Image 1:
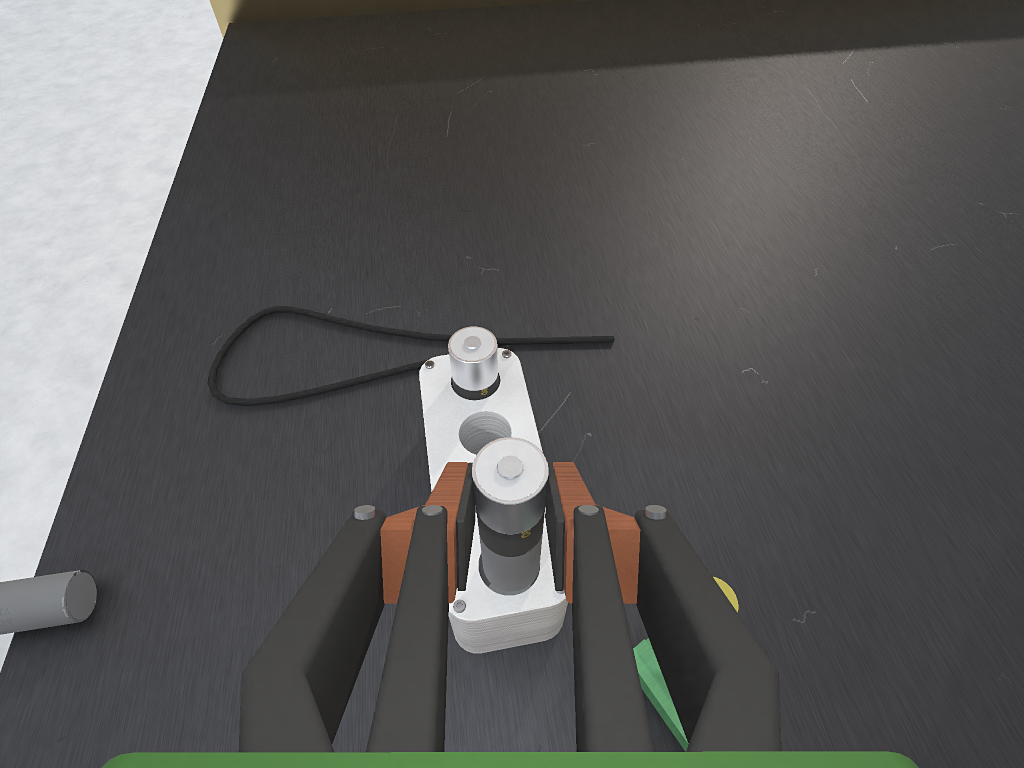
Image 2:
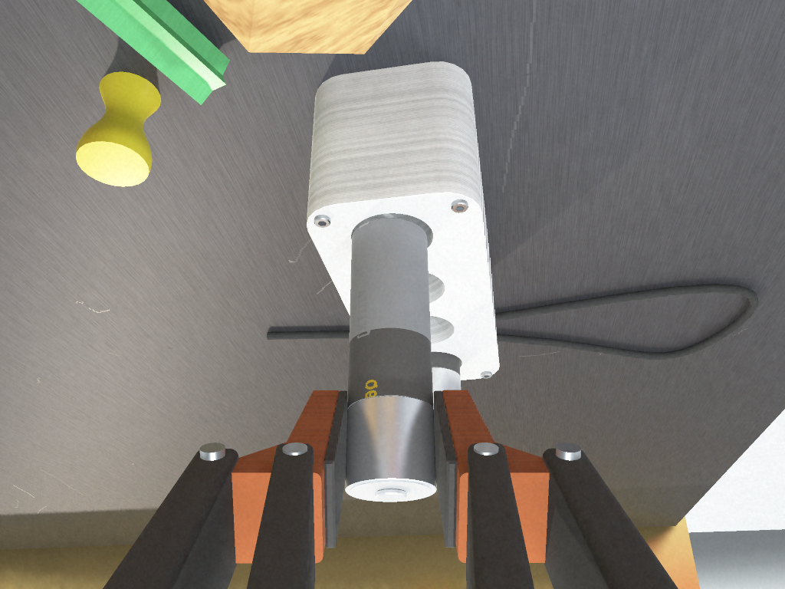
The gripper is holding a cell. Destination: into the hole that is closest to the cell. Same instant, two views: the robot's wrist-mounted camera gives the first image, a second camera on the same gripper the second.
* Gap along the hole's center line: 0.2 mm
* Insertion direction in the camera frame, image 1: [0.00, 0.61, 0.79]
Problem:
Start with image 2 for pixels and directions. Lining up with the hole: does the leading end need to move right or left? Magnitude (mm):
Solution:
Right, 0.8 mm
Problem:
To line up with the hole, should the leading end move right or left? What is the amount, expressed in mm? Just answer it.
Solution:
Right, 0.8 mm
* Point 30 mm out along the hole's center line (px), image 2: (392, 334)
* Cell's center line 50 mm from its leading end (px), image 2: (390, 409)
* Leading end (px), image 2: (389, 238)
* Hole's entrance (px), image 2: (392, 237)
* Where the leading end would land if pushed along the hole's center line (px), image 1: (511, 563)
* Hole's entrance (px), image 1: (509, 564)
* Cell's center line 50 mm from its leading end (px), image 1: (510, 501)
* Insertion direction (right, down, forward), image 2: [0.00, -0.87, 0.49]
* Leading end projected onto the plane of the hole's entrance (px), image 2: (389, 238)
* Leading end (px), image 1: (511, 563)
